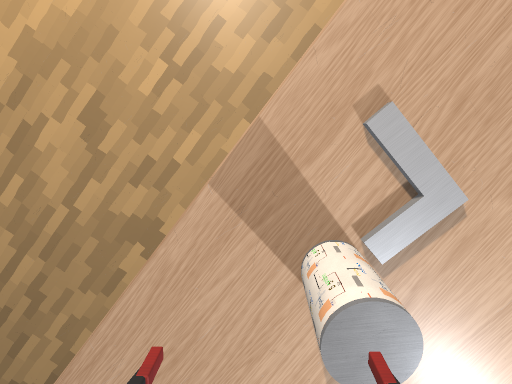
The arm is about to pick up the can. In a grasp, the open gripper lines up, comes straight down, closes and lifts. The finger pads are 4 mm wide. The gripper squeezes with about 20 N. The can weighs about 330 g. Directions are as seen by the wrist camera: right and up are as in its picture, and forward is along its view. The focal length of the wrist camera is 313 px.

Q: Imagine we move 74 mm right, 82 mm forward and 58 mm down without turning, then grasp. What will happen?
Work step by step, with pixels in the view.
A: Open fingertips: (293, 373) and (427, 377)
Their height above the table: 97 mm
Way in: clear.
Between the pads: nothing. They close 6 mm to the side of it.
Answer: The fingers miss it, and close on air.

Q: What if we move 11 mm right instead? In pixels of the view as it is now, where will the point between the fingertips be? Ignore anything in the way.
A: (286, 354)

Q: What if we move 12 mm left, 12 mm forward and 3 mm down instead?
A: (242, 348)
